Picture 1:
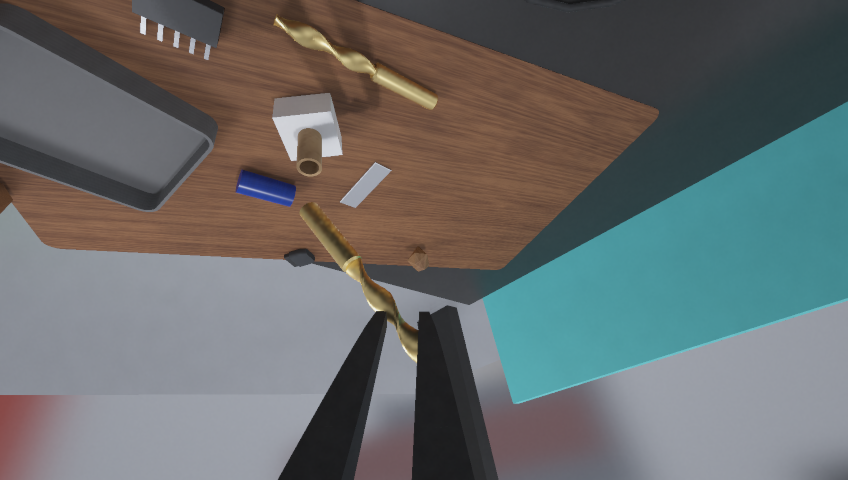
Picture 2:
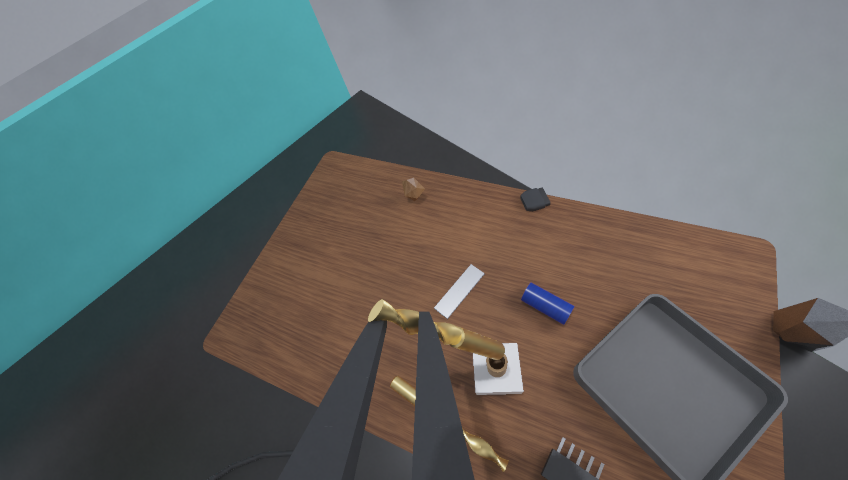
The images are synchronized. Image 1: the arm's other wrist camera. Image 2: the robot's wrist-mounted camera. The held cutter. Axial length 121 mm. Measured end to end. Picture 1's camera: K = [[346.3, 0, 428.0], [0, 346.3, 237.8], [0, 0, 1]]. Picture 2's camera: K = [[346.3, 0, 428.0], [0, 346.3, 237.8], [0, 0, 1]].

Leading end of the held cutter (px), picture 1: [308, 208]
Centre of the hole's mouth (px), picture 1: [309, 167]
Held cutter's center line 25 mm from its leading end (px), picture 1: [327, 233]
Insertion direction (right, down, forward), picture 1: [-0.18, -0.81, 0.55]
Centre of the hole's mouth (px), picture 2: [496, 360]
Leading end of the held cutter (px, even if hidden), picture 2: [497, 350]
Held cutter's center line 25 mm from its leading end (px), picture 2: [479, 344]
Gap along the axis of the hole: 0.0375 m
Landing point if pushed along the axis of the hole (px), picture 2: [497, 359]
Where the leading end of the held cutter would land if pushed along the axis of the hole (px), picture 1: [308, 168]

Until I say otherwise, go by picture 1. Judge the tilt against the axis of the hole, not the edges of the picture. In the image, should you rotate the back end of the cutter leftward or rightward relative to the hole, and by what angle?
Leftward, 28.0°

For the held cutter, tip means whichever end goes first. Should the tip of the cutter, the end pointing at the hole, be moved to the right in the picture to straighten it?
Yes

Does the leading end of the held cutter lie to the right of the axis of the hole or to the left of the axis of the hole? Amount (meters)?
Left, 0.0004 m
